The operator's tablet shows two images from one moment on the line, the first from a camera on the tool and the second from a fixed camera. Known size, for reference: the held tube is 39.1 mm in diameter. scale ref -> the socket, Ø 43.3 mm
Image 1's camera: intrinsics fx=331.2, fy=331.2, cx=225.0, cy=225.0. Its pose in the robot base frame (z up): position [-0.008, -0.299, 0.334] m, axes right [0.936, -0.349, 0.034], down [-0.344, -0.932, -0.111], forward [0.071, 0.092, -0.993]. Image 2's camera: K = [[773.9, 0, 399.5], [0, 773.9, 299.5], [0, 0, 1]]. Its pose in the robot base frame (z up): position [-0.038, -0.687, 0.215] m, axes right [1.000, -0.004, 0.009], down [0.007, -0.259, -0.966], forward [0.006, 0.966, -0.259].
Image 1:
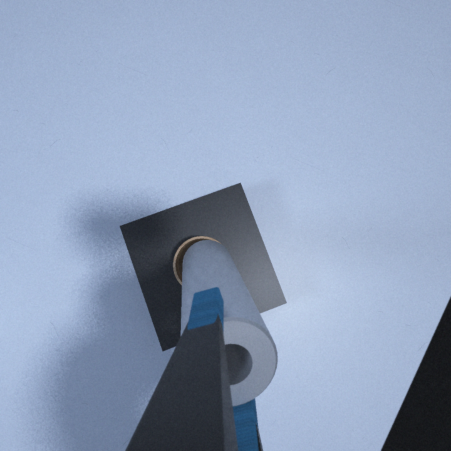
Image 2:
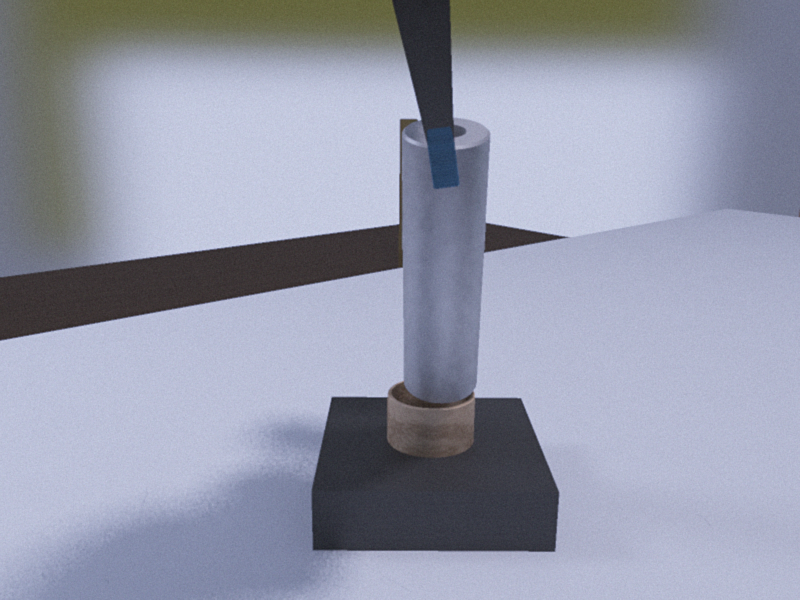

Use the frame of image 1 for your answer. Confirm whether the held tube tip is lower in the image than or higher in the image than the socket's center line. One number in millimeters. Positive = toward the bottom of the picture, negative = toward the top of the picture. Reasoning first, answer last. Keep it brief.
Leading end at (207, 263), socket at (201, 264)
Gap along the axis ≈ 7.7 mm
Pushed straight in, it lands at (207, 263)
Its miss has a component of 0.9 px toward the top of the picture
Scale that way ≈ 1.22 px/mm
Offset = 0.9 / 1.22 = 0.7 mm
Final answer: -0.7

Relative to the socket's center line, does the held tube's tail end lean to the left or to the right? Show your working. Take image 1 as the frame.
Leading end at (207, 263)
50 mm back along its center line: (212, 285)
If it were straight, that would be at (205, 264)
The difference has a component of 6.6 px to the right
At about 1.53 px/mm, that's 6.6 / 1.53 = 4.3 mm
Its tail end leans asin(4.3 / 50) = 5° that way, so its leading end points to the left
Final answer: Right

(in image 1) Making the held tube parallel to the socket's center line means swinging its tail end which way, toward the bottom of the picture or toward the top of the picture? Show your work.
Leading end at (207, 263)
50 mm back along its center line: (212, 285)
If it were straight, that would be at (205, 264)
The difference has a component of 21.8 px toward the bottom of the picture
At about 1.55 px/mm, that's 21.8 / 1.55 = 14.1 mm
Its tail end leans asin(14.1 / 50) = 16° that way, so its leading end points toward the top of the picture
Final answer: Up

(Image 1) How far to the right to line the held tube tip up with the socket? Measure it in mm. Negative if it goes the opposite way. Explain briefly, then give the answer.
Leading end at (207, 263), socket at (201, 264)
Gap along the axis ≈ 7.7 mm
Pushed straight in, it lands at (207, 263)
Its miss has a component of 5.6 px to the right
Scale that way ≈ 1.22 px/mm
Offset = 5.6 / 1.22 = 4.6 mm
Final answer: -4.6

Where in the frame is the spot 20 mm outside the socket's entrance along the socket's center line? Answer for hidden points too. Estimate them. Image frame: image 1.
(200, 264)

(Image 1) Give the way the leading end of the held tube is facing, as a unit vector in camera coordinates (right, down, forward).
[-0.12, -0.17, 0.98]

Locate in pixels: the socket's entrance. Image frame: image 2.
(431, 392)

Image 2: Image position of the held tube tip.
(440, 379)

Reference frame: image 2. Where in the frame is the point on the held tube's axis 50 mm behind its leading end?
(442, 300)

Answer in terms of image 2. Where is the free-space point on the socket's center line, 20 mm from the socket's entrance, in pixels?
(432, 357)

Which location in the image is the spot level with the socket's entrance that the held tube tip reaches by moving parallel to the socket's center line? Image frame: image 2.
(439, 393)
